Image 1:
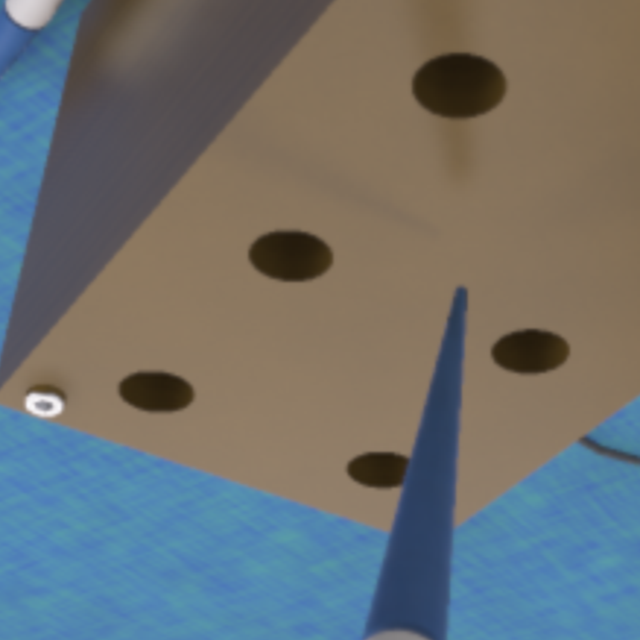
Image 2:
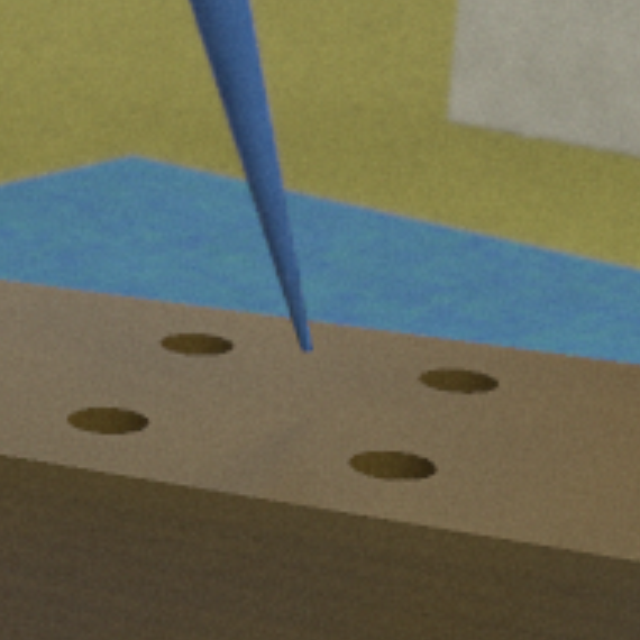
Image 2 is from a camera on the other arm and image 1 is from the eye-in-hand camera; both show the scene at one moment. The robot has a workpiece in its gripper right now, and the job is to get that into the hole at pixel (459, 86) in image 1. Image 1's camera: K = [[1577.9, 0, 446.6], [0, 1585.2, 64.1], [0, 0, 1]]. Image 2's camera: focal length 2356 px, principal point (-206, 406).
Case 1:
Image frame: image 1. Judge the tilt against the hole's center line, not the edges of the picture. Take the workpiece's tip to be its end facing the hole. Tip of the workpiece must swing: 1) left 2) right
1

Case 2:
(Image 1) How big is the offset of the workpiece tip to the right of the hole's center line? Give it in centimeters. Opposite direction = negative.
0.0

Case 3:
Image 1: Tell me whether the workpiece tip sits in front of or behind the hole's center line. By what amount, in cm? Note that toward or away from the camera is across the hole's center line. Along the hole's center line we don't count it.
2.4 cm behind

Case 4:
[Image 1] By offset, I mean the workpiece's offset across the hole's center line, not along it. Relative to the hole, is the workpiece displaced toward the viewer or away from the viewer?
Away from the viewer

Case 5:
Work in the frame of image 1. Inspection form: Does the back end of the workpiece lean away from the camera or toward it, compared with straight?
The back end leans 19° toward the camera.

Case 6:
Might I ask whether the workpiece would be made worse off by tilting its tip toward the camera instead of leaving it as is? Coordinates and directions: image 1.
No
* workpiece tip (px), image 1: (461, 291)
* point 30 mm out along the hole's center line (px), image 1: (460, 329)
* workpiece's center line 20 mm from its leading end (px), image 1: (442, 407)
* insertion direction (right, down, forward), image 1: [0.00, -0.72, 0.70]
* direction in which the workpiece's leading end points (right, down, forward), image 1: [0.10, -0.45, 0.89]
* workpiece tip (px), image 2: (307, 349)
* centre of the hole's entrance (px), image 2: (108, 420)
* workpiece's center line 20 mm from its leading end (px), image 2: (270, 204)
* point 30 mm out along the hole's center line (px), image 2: (118, 178)
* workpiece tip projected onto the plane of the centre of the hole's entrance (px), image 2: (302, 411)
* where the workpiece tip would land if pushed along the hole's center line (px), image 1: (461, 234)

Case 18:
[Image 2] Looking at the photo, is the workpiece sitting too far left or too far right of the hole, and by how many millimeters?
Too far right, 23 mm

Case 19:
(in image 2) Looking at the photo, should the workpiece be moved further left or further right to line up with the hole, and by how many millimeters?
Further left, 23 mm
